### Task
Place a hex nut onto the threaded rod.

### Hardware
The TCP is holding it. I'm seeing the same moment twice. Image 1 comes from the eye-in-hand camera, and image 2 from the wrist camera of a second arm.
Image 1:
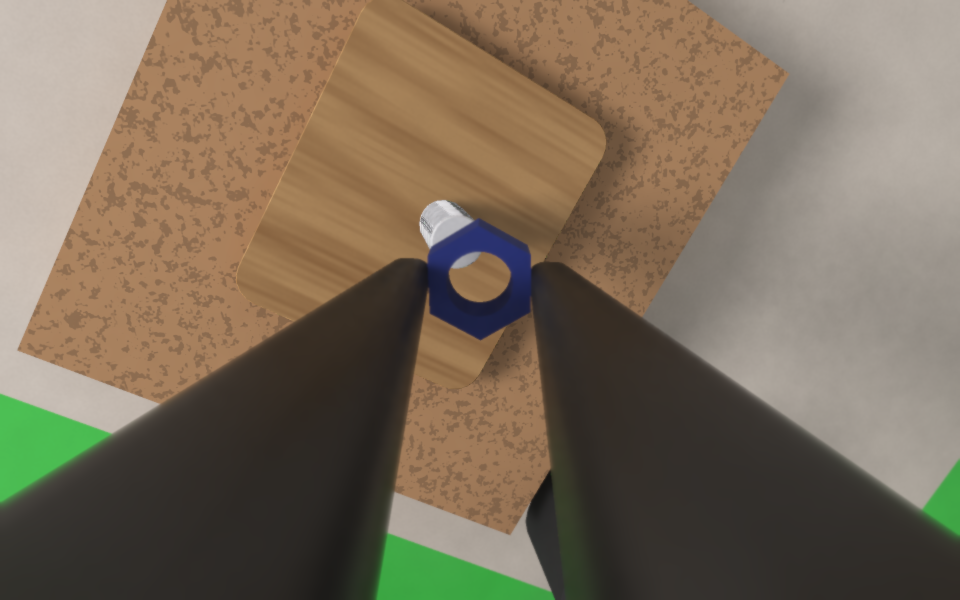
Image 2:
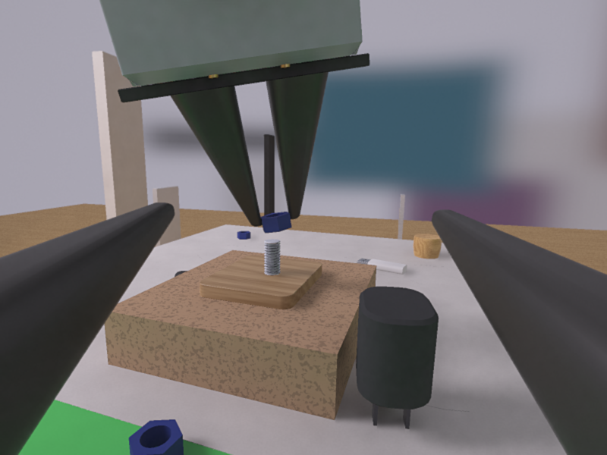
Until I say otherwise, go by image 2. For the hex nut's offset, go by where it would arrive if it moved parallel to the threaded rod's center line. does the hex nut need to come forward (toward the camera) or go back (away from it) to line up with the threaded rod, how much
back, 3 mm
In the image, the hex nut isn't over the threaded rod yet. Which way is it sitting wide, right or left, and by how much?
Right, 3 mm
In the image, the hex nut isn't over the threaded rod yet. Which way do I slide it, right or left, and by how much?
Left, 3 mm
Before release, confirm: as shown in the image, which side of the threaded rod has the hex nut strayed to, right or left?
Right
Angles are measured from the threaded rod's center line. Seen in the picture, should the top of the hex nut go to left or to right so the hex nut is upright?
right
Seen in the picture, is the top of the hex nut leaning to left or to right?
left
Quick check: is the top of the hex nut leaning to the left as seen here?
Yes.
